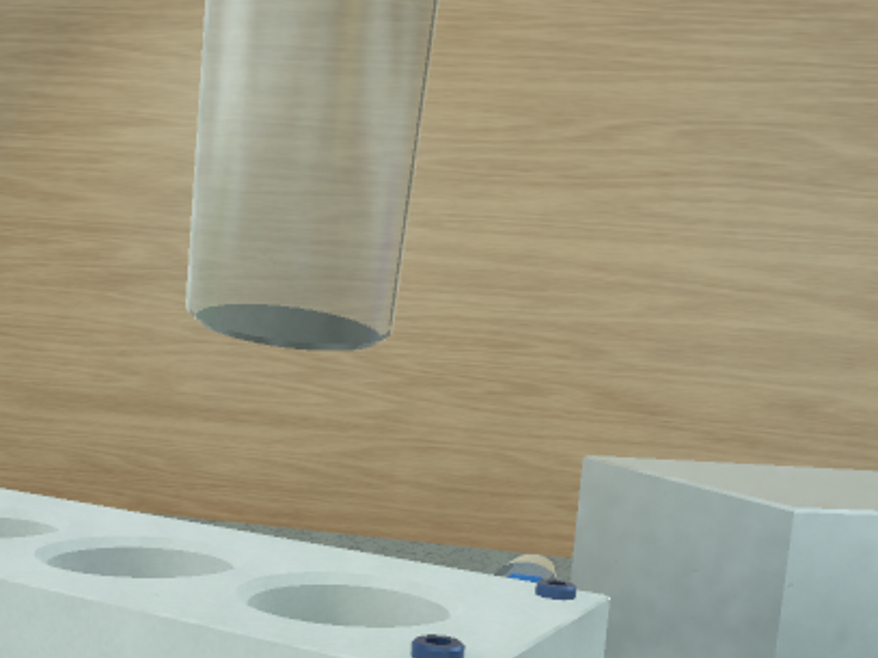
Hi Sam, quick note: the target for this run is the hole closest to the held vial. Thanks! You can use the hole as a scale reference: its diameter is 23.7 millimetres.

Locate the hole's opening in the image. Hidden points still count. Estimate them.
[350, 596]
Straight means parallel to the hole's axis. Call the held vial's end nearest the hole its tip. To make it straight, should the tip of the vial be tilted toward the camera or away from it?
The tip should be tilted 14° toward the camera.
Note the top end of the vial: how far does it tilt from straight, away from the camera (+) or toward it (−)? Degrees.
-14°
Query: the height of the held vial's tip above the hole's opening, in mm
30.3
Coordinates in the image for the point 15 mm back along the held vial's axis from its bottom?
[304, 183]
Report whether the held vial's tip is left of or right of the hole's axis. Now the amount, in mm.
8.8 mm left
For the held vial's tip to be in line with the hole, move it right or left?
right
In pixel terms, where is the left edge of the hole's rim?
[247, 590]
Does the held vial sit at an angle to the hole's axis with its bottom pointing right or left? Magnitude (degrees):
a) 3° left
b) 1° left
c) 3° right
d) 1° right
a
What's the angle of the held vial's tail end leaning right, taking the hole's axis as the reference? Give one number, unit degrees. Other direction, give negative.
3
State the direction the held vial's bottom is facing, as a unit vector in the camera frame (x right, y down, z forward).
[-0.14, 0.92, 0.37]
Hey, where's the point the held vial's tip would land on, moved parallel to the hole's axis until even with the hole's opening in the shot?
[272, 597]
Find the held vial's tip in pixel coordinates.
[289, 325]
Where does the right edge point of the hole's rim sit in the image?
[451, 602]
